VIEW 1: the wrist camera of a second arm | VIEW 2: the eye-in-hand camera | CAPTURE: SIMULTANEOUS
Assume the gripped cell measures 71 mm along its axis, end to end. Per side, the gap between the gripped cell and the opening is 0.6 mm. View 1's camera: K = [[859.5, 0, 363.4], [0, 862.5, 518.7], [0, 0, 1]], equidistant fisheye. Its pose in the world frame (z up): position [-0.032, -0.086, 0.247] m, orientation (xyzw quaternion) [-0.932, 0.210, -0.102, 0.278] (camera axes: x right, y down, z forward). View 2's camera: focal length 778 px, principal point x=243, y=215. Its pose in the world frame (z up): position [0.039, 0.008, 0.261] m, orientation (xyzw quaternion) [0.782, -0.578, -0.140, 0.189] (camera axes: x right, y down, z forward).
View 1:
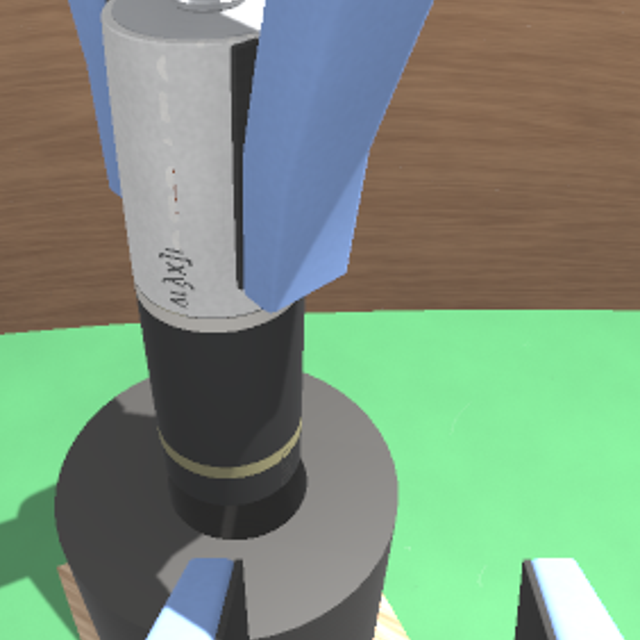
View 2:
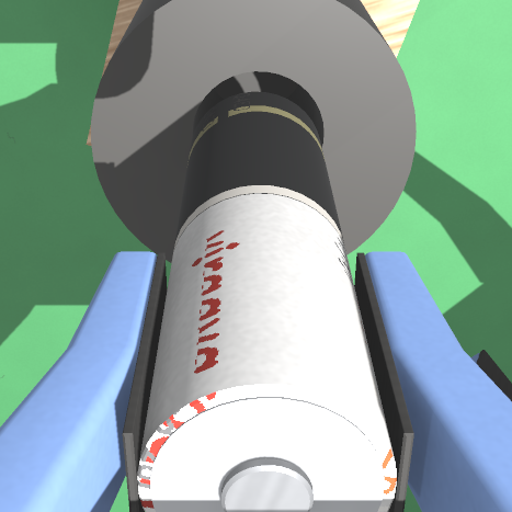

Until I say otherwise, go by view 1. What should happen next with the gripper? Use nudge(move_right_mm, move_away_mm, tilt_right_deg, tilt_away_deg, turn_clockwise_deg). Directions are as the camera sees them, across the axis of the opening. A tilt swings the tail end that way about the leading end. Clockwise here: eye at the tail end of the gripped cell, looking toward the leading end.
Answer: nudge(0.4, -0.3, 0, 0, 0)
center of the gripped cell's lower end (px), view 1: x=232, y=450
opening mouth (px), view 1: x=237, y=480
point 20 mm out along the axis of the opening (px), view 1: x=231, y=395
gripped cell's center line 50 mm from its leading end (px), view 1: x=214, y=166
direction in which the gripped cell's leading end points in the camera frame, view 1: [-0.07, 0.56, 0.82]
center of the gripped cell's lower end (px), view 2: x=255, y=153
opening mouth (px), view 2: x=258, y=135
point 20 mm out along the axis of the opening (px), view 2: x=260, y=185
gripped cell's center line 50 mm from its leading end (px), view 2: x=262, y=340
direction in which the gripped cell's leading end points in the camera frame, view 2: [0.00, -0.46, 0.89]
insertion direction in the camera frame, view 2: [0.00, -0.46, 0.89]
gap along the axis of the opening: 7.4 mm
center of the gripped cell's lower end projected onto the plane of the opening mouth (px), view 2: x=255, y=136
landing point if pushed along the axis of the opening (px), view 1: x=234, y=479
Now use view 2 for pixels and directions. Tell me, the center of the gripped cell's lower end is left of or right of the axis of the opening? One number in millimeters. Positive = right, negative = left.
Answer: -0.5
